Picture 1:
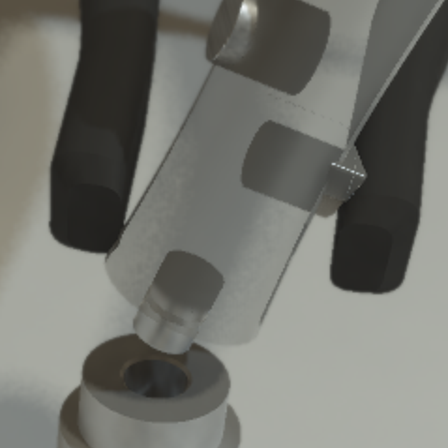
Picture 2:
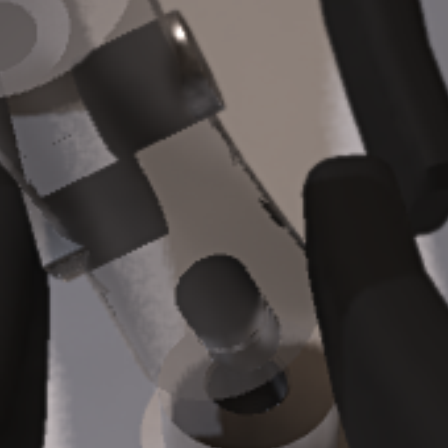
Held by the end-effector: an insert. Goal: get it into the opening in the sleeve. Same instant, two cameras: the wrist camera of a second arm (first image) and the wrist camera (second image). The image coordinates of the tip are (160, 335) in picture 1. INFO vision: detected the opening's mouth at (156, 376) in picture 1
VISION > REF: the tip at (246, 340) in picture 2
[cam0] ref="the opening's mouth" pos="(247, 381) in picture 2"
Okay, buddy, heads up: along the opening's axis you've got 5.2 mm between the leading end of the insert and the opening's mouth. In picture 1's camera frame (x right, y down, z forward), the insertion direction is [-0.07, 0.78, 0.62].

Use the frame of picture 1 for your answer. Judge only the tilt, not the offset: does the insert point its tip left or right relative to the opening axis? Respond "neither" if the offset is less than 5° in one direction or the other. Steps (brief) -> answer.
Tip at (160, 335)
30 mm back along its center line: (293, 84)
If it were straight, that would be at (192, 73)
The difference has a component of 102.9 px right
At about 10.69 px/mm, that's 102.9 / 10.69 = 9.6 mm
Its tail end leans asin(9.6 / 30) = 19° that way, so its tip points left
Final answer: Left
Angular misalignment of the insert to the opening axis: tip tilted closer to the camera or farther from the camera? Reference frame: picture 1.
Closer
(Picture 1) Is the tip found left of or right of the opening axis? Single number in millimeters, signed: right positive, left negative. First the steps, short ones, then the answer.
Tip at (160, 335), opening at (156, 376)
Gap along the axis ≈ 5.2 mm
Pushed straight in, it lands at (155, 375)
Its miss has a component of 0.8 px left
Scale that way ≈ 9.47 px/mm
Offset = 0.8 / 9.47 = 0.1 mm
Final answer: -0.1
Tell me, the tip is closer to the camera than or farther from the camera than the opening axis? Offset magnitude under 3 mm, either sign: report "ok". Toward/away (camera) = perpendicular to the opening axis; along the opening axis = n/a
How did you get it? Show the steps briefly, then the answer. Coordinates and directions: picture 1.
Picture 1: tip at (160, 335), opening at (156, 376)
Picture 2: tip at (246, 340), opening at (247, 381)
Let g be the gap along the axis, d the offset away from picture 1's camera, and s the offset to the right in picture 1
s ≈ -0.1 mm
In picture 1 it looks 4.2 mm out along the axis: 0.8 g + 0.6 d = 4.2
In picture 2 it looks 3.4 mm out along the axis: 0.66 g - 0.75 d - 0.08 s = 3.4
Solving: g = 5.2 mm, d = 0.1 mm
Final answer: ok
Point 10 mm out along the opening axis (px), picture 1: (165, 298)
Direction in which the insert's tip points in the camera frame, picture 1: [-0.39, 0.77, 0.51]
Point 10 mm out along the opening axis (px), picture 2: (242, 301)
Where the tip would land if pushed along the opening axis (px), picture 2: (248, 381)
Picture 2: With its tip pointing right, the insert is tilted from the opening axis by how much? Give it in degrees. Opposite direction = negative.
18
